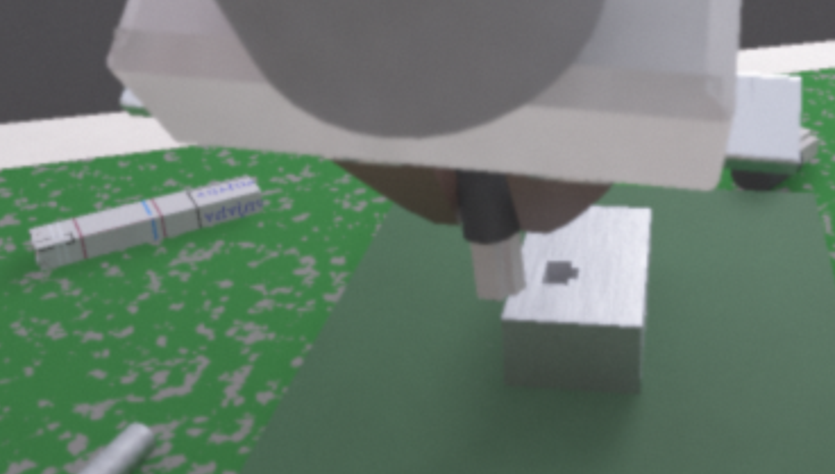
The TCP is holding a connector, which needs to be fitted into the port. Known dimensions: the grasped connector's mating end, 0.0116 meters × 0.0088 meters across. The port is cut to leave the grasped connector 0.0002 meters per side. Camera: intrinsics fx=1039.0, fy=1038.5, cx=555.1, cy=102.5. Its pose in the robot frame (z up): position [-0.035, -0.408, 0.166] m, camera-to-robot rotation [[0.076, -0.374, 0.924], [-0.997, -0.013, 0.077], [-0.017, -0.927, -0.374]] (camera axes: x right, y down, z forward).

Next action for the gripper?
Tilt the connector's tail end 5° to the right and 8° nearer to the camera, pivoting on its tip. Turn it 22° anticlockwise, as seen from its tail end. Shift the connector 14.0 mm to the right and 18.4 mm further from the camera. Then slide it straight in.

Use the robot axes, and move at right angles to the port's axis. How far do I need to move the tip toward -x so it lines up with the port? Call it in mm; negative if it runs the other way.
-19.9

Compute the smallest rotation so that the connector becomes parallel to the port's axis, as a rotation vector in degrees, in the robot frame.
[6, -7, 0]

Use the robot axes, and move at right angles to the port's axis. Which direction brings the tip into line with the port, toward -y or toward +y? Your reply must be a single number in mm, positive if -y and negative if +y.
11.8

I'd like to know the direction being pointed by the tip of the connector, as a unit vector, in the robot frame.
[-0.13, -0.10, -0.99]
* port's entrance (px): (557, 272)
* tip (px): (502, 289)
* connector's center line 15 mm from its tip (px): (494, 232)
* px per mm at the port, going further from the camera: 2.0
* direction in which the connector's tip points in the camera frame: [0.10, 0.96, 0.25]
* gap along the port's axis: 6.9 mm
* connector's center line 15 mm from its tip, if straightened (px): (499, 235)
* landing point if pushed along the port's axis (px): (503, 313)
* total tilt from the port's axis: 9°
